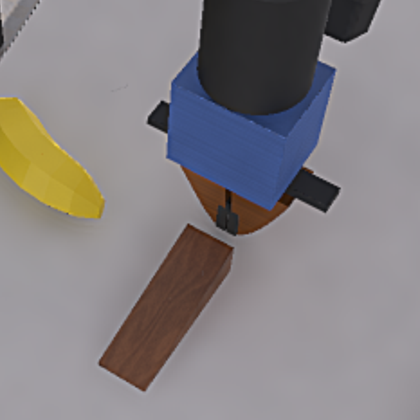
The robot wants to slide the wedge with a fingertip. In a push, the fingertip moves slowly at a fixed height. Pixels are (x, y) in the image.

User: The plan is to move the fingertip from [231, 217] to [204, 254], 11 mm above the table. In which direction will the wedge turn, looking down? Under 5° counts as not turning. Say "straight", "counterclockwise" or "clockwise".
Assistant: straight
